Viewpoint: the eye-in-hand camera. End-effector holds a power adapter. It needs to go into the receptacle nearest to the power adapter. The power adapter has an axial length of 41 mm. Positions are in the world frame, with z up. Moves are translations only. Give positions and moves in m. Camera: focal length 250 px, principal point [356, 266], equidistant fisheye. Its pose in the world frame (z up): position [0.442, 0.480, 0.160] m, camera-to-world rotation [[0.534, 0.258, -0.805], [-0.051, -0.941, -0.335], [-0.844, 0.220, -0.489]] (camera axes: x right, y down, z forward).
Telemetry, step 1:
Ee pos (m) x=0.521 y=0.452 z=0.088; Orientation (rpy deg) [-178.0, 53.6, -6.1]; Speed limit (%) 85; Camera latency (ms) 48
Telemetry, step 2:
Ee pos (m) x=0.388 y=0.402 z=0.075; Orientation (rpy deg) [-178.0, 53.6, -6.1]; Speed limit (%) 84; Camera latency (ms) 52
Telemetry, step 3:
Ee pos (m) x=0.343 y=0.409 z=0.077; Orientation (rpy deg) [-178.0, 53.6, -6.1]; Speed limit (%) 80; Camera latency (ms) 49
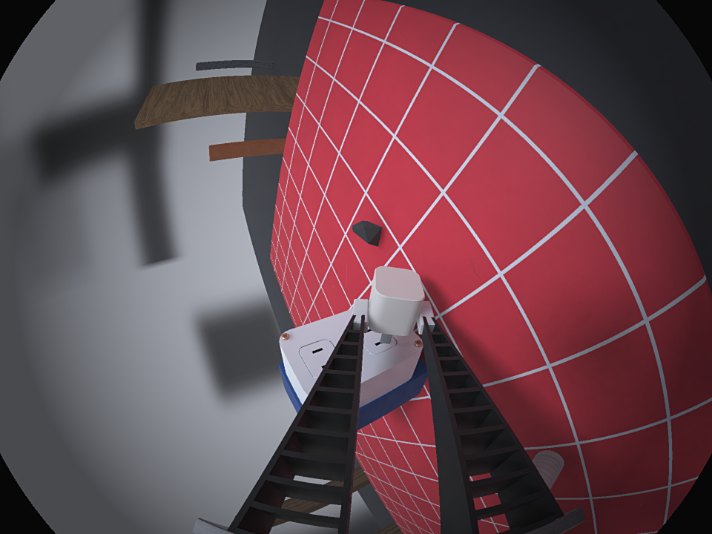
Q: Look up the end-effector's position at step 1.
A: x=0.521 y=0.452 z=0.088

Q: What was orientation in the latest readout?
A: [-178.0, 53.6, -6.1]

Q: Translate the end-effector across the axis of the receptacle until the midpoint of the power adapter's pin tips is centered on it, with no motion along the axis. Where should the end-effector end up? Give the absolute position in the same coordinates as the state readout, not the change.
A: x=0.338 y=0.410 z=0.081
